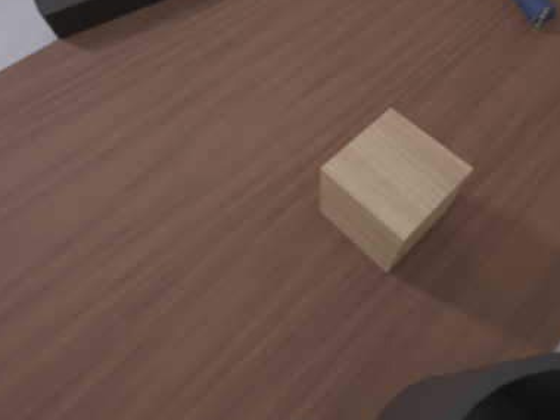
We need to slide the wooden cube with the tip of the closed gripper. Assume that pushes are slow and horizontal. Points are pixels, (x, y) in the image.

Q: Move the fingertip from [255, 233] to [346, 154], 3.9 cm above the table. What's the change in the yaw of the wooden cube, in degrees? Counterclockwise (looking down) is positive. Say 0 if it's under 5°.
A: -32
